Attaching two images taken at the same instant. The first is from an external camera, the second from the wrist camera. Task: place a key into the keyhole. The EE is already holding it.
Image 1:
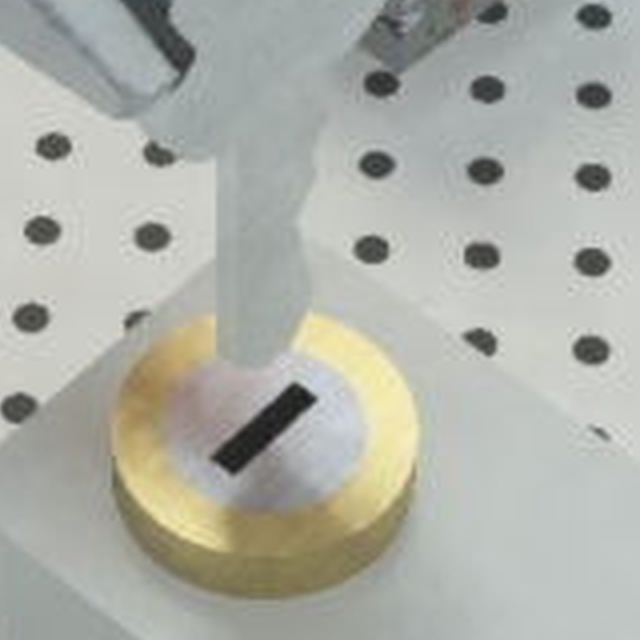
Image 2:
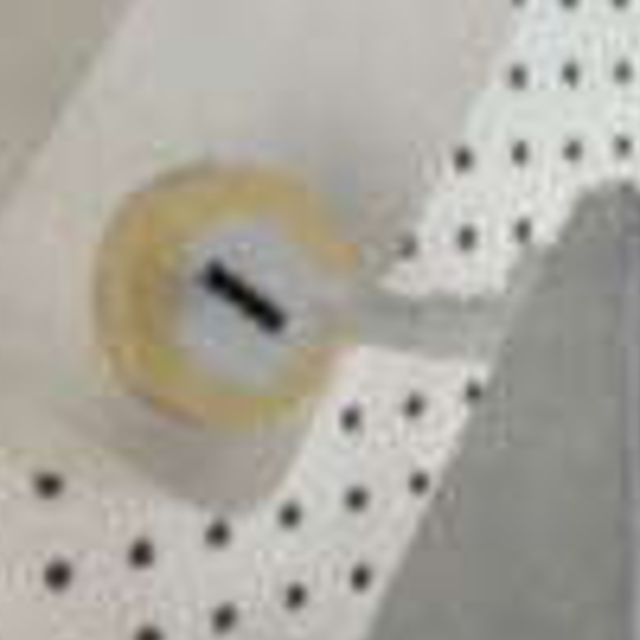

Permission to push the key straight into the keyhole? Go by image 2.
Yes. It's lined up and straight, so guide it straight in.
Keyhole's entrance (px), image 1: (264, 428)
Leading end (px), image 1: (268, 349)
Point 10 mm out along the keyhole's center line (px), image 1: (266, 344)
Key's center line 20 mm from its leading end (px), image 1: (272, 164)
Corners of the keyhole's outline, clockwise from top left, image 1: (207, 458), (294, 380), (320, 399), (233, 478)
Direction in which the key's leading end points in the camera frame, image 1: [-0.01, 0.64, 0.77]
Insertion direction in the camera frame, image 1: [-0.02, 0.64, 0.77]
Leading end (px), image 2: (319, 306)
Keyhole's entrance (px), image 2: (244, 298)
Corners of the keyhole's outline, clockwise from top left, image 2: (212, 256), (289, 314), (275, 339), (198, 282)
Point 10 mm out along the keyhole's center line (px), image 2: (321, 308)
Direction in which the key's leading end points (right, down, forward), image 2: [-0.79, -0.13, 0.60]
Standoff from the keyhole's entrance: 9.6 mm
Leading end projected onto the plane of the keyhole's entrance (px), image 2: (245, 296)
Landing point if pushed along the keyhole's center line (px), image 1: (266, 430)
